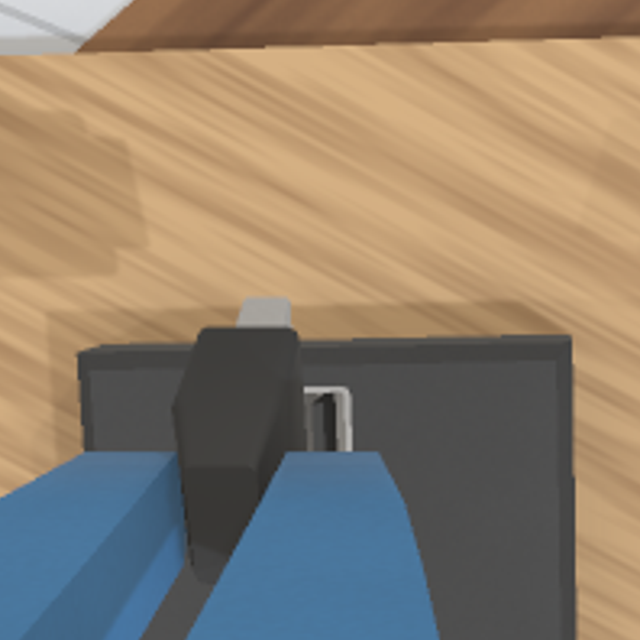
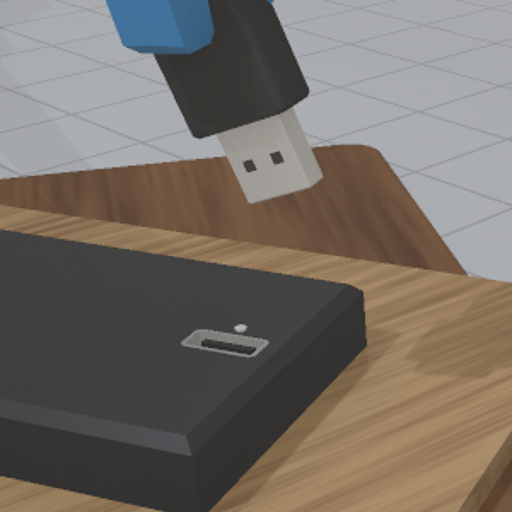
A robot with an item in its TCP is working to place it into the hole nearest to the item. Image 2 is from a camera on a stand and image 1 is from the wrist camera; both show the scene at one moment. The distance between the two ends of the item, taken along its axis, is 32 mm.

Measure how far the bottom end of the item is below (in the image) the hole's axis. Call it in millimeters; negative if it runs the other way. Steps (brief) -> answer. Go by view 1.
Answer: Tip at (271, 351), hole at (325, 444)
Gap along the axis ≈ 28.3 mm
Pushed straight in, it lands at (312, 329)
Its miss has a component of 114.9 px toward the top of the picture
Scale that way ≈ 8.42 px/mm
Offset = 114.9 / 8.42 = 13.6 mm
So: -13.6
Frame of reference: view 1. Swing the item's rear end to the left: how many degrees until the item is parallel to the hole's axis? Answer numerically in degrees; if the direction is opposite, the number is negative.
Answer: +2
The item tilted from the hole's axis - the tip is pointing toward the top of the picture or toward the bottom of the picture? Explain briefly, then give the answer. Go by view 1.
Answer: Tip at (271, 351)
30 mm back along its center line: (228, 515)
If it were straight, that would be at (207, 386)
The difference has a component of 132.9 px toward the bottom of the picture
At about 12.14 px/mm, that's 132.9 / 12.14 = 10.9 mm
Its rear end leans asin(10.9 / 30) = 21° that way, so its tip points toward the top of the picture
So: up
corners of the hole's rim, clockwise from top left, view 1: (302, 392), (343, 391), (348, 495), (307, 496)
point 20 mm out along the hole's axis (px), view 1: (299, 473)
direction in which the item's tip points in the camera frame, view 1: [0.00, -0.52, 0.85]
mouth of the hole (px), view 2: (225, 343)
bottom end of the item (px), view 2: (286, 191)
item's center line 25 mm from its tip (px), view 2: (214, 33)
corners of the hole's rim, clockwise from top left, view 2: (184, 343), (200, 330), (265, 342), (250, 355)
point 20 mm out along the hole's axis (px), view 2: (211, 231)
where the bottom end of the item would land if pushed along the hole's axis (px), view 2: (301, 353)
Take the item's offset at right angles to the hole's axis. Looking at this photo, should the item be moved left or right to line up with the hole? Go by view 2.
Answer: It should be moved left.
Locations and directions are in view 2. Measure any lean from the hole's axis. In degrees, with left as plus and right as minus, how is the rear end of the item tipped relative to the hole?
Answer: +19°
